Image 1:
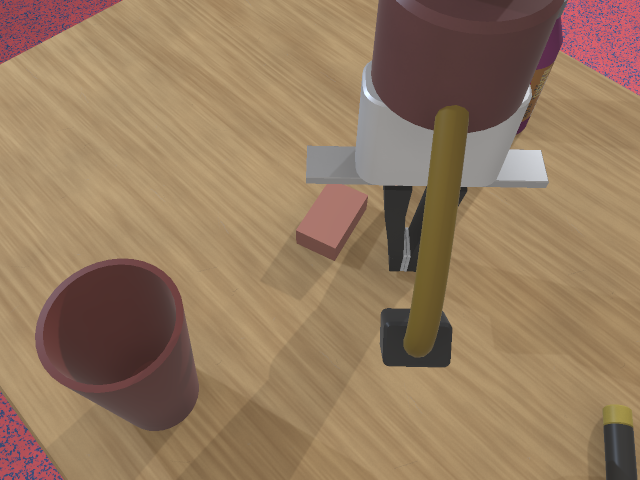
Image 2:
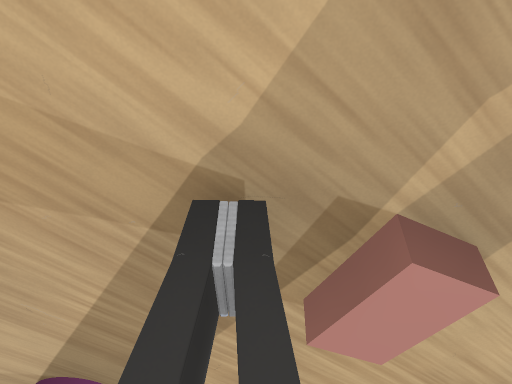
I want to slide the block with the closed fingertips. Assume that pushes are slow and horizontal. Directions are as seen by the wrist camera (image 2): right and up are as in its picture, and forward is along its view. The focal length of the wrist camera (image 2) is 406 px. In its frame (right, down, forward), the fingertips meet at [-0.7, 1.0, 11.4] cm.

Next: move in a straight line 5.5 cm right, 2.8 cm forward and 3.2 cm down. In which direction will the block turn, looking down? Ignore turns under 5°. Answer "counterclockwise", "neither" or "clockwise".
counterclockwise
